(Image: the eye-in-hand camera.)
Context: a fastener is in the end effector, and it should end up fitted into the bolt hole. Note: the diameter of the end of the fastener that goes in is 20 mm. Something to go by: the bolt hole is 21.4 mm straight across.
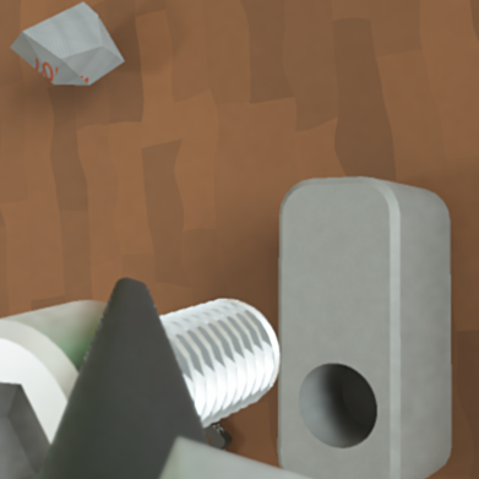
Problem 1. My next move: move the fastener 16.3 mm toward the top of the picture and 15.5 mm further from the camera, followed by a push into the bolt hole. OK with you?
No. That move goes the wrong way. Swing the fastener's rear end 6° toward the top of the picture and 2° nearer to the camera, pivoting on its tip. Move the fastener 16.3 mm toward the bottom of the picture and 15.5 mm further from the camera. Then slide it straight in.
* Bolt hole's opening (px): x=336, y=405
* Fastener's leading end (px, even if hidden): x=234, y=350
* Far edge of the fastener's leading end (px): x=196, y=361
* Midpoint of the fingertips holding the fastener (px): x=90, y=397
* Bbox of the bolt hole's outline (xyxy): [298, 363, 377, 448]
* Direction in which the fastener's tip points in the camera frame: [0.60, -0.05, 0.80]
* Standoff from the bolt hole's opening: 68.9 mm
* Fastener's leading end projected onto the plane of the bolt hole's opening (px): x=373, y=327
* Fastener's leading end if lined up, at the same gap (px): x=190, y=453
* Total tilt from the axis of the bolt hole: 7°
